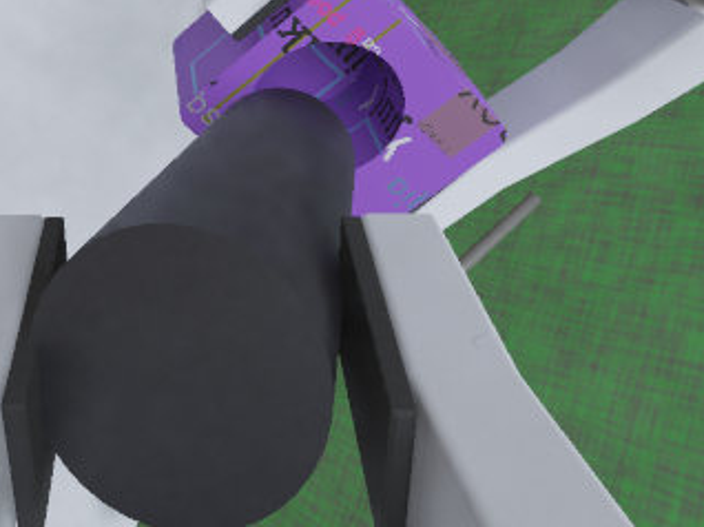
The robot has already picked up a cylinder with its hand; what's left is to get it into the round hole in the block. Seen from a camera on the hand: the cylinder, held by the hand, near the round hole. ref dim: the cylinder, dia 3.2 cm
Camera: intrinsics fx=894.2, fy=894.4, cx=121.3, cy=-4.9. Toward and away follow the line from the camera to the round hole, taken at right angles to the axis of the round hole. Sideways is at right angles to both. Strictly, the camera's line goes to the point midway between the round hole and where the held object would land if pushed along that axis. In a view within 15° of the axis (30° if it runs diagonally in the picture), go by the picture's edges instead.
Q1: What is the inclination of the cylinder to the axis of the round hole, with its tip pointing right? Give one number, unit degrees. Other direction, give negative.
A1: 7
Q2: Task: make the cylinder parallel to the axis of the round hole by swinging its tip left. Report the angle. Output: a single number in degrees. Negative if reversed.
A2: 7
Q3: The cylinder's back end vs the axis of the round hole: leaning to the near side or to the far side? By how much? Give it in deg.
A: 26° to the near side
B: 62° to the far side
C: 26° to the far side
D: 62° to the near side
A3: A
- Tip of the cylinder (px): (280, 160)
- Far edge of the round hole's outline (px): (344, 172)
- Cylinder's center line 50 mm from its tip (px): (249, 222)
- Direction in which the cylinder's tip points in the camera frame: [0.27, -0.03, 0.96]
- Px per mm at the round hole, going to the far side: 3.7
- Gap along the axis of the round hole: 13.3 mm
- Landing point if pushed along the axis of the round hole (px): (271, 127)
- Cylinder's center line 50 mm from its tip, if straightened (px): (328, 333)
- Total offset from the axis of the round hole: 12.9 mm
